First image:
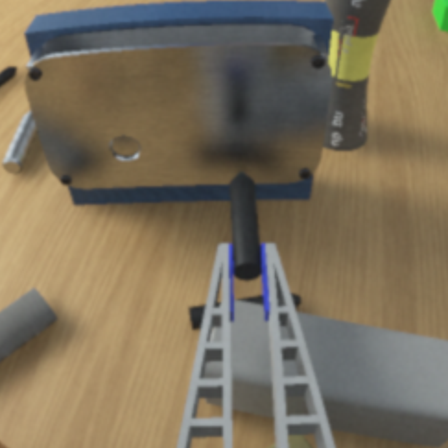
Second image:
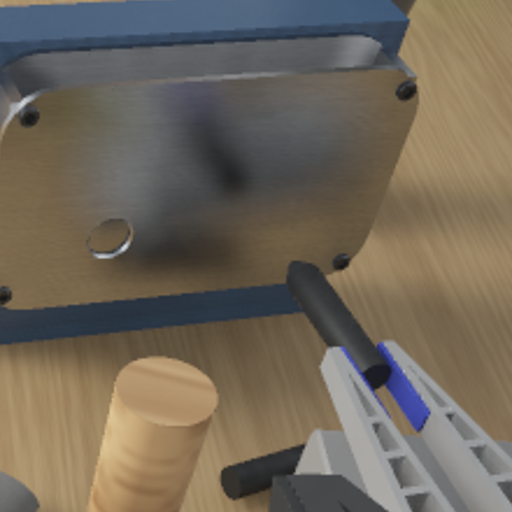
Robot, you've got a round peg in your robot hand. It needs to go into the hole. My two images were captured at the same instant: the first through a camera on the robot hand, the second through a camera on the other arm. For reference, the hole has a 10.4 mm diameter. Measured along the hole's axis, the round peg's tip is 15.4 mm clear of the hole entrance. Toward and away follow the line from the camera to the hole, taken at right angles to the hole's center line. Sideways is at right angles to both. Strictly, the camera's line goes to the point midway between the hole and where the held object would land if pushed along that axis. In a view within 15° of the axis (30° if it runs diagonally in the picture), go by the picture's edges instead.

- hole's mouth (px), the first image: [125, 148]
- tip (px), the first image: [241, 174]
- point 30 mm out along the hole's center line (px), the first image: [113, 207]
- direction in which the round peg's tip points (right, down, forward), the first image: [-0.01, -0.79, 0.61]
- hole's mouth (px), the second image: [110, 238]
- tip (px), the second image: [293, 265]
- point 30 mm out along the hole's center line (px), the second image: [154, 318]
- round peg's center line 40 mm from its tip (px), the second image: [371, 375]
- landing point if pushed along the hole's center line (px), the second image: [267, 227]
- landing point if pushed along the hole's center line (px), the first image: [239, 146]
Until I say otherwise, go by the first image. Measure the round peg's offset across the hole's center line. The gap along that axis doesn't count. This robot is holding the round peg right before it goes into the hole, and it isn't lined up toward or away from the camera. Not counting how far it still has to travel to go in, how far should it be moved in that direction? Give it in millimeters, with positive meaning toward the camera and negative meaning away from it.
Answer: -4.5 mm
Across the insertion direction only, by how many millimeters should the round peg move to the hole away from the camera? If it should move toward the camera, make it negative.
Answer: +4.5 mm
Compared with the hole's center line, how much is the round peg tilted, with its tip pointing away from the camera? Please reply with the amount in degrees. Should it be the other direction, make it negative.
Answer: 0
